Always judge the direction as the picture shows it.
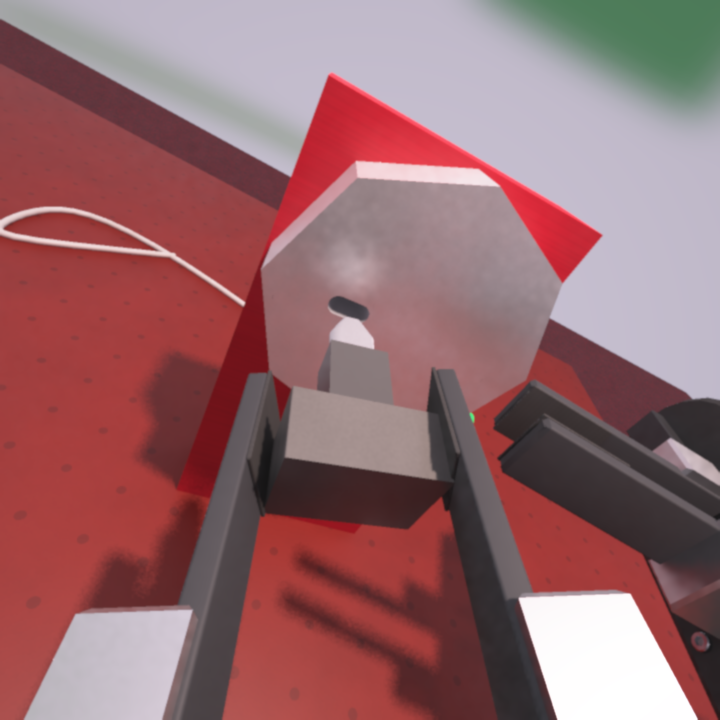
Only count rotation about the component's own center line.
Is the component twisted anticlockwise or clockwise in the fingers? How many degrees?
clockwise, 19 degrees
